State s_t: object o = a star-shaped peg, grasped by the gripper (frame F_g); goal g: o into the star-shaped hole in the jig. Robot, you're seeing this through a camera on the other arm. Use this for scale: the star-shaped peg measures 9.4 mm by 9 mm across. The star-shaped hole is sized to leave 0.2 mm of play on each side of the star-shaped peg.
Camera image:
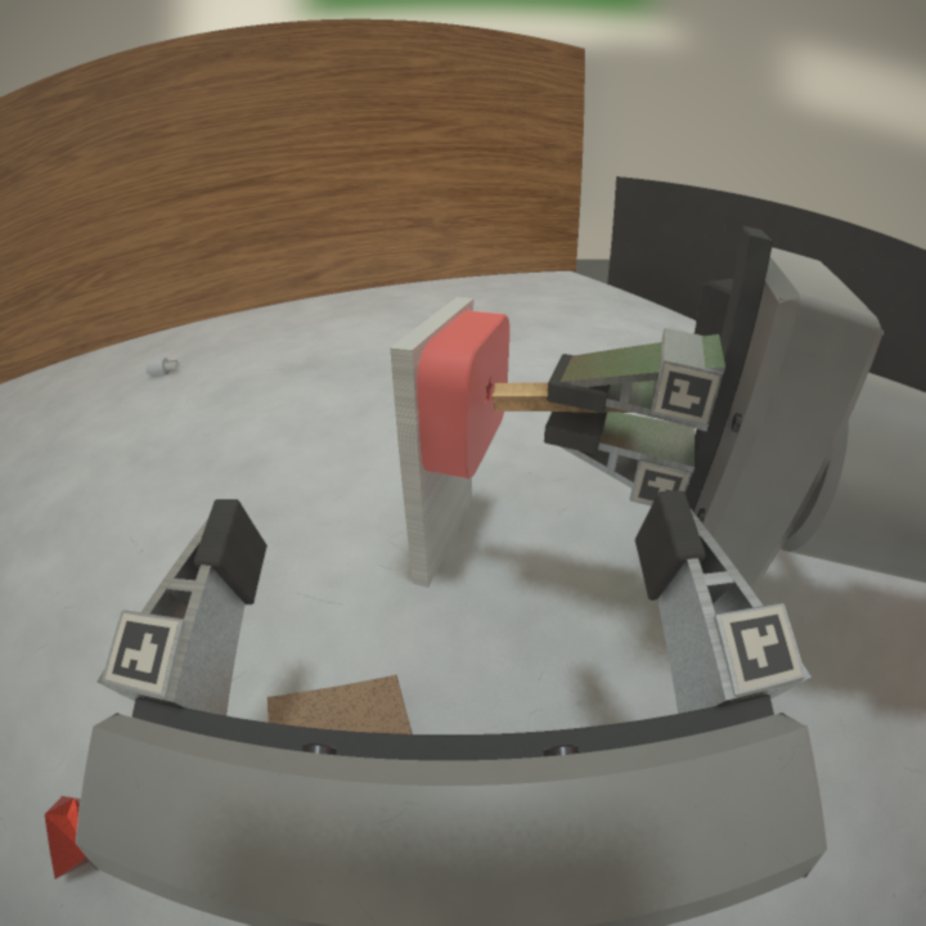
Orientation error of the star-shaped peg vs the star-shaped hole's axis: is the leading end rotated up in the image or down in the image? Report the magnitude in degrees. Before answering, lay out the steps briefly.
Leading end at (494, 397)
10 mm back along its center line: (524, 397)
If it were straight, that would be at (524, 402)
The difference has a component of 4.6 px up in the image
At about 3.03 px/mm, that's 4.6 / 3.03 = 1.5 mm
Its rear end leans asin(1.5 / 10) = 9° that way, so its leading end points down in the image
So: down, 9°
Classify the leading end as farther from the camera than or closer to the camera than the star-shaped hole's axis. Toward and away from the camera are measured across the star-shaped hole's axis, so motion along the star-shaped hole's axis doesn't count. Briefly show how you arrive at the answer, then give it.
Leading end at (494, 397), star-shaped hole at (488, 390)
Gap along the axis ≈ 3.4 mm
Pushed straight in, it lands at (485, 396)
Its miss has a component of 2.9 px closer to the camera
Scale that way ≈ 0.67 px/mm
Offset = 2.9 / 0.67 = 4.3 mm
So: closer
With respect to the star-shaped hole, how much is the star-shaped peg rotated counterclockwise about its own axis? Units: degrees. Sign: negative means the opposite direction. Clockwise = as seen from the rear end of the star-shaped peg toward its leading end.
+5
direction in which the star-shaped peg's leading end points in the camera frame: [-0.94, -0.03, 0.34]
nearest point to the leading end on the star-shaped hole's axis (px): (498, 391)
